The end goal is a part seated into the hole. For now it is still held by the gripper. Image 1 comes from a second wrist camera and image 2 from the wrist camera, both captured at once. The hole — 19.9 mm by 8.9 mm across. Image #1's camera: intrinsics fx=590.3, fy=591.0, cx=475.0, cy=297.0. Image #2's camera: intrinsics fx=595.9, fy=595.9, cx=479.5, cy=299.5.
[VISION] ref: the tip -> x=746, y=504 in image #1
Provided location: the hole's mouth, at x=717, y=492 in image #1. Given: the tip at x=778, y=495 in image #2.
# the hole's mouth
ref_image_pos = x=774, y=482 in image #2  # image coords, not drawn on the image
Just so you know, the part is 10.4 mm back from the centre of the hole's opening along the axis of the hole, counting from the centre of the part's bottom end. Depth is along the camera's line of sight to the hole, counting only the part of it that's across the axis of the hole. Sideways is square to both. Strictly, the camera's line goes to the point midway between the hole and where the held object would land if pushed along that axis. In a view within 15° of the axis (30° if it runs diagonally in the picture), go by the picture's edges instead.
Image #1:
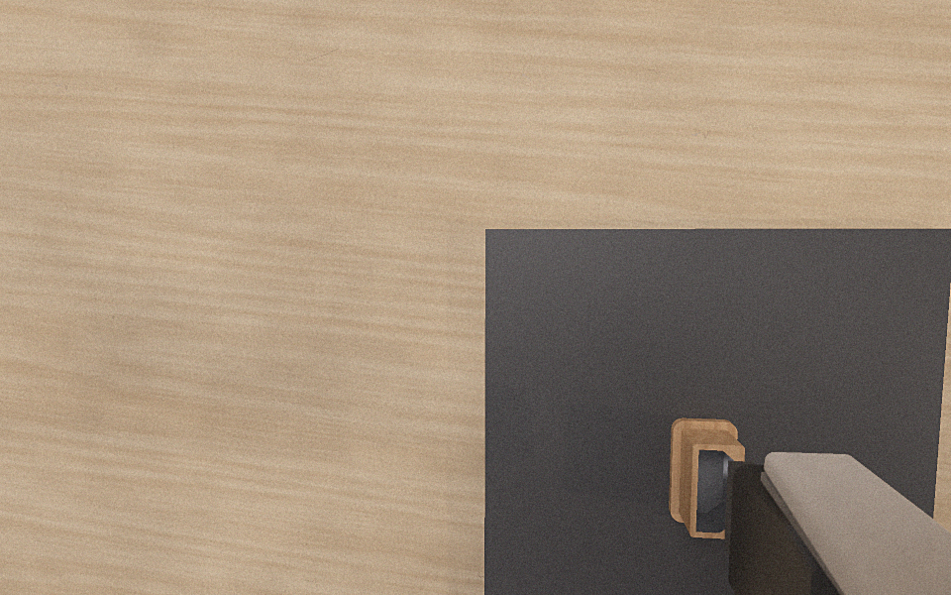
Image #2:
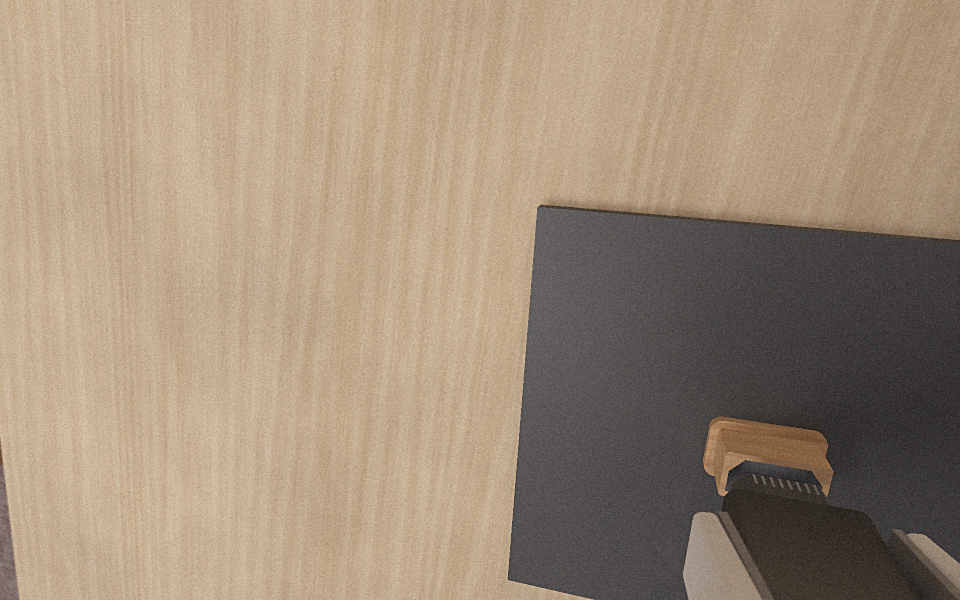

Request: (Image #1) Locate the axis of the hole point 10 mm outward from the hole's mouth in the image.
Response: x=730, y=511
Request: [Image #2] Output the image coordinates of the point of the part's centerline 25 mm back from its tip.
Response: x=811, y=579
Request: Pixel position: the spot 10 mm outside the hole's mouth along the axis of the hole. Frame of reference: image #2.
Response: x=784, y=508
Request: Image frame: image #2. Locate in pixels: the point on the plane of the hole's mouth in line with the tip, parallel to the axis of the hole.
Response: x=768, y=469
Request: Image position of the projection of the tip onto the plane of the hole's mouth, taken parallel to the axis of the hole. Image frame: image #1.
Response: x=730, y=485
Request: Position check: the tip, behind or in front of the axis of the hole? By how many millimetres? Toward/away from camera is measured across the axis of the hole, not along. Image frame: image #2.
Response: in front, 3.5 mm
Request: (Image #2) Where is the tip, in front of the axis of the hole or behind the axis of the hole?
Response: in front
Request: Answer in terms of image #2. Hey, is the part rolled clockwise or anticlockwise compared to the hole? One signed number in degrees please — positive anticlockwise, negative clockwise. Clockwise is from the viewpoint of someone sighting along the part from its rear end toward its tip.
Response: 0
